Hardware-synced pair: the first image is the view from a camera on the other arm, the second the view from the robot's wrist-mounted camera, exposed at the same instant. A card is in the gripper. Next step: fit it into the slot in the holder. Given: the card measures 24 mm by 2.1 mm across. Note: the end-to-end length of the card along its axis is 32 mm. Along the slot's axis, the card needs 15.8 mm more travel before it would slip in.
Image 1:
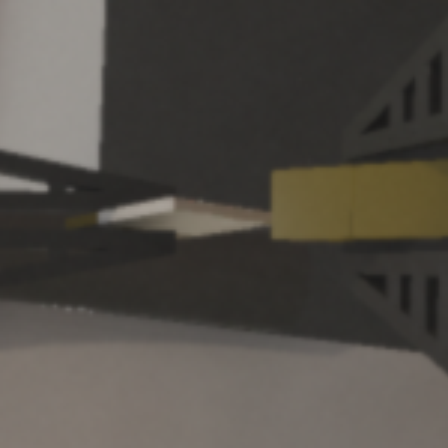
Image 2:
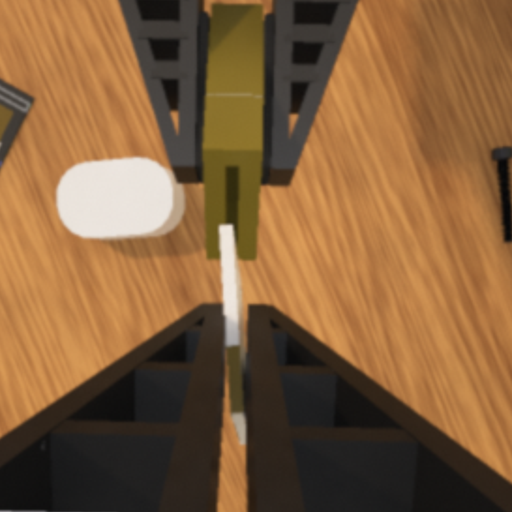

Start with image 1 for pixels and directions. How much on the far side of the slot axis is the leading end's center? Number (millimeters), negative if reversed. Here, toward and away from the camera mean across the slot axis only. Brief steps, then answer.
Image 1: leading end at (225, 211), slot at (323, 209)
Image 2: leading end at (231, 255), slot at (231, 209)
Let g be the gap along the axis, d the offset away from image 1's camera, and s the offset downward in image 1
s ≈ -0.2 mm
In image 1 it looks 16.8 mm out along the axis: 0.87 g - 0.48 d = 16.8
In image 2 it looks 8.0 mm out along the axis: 0.76 g + 0.65 d + 0.03 s = 8.0
Solving: g = 15.9 mm, d = -6.2 mm
Answer: -6.2
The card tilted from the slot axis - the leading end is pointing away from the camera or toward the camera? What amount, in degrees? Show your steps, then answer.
Leading end at (225, 211)
30 mm back along its center line: (121, 229)
If it were straight, that would be at (97, 215)
The difference has a component of 20.5 px away from the camera
At about 3.35 px/mm, that's 20.5 / 3.35 = 6.1 mm
Its tail end leans asin(6.1 / 30) = 12° that way, so its leading end points toward the camera
Answer: Toward, 12°
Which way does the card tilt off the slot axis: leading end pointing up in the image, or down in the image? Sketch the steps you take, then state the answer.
Leading end at (225, 211)
30 mm back along its center line: (121, 229)
If it were straight, that would be at (97, 215)
The difference has a component of 14.5 px down in the image
At about 5.14 px/mm, that's 14.5 / 5.14 = 2.8 mm
Its tail end leans asin(2.8 / 30) = 5° that way, so its leading end points up in the image
Answer: Up
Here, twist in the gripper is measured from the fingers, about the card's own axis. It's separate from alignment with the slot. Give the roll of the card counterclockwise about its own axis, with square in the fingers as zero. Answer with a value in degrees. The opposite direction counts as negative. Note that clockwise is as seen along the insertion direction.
4
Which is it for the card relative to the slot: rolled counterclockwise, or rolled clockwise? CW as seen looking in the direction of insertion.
Counterclockwise
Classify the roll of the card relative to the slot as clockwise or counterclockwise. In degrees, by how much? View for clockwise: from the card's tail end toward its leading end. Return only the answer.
Counterclockwise, 5°
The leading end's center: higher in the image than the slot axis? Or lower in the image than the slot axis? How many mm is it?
Higher, 0.2 mm
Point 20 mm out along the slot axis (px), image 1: (225, 212)
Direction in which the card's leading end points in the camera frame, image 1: [0.63, -0.05, -0.78]
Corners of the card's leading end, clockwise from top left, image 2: (219, 225), (232, 223), (240, 280), (230, 281)
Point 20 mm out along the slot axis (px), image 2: (229, 294)
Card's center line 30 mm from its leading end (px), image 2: (240, 418)
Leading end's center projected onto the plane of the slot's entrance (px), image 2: (233, 188)
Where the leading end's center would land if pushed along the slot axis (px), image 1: (304, 208)
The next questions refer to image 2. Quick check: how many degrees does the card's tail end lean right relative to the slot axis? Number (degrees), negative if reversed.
5
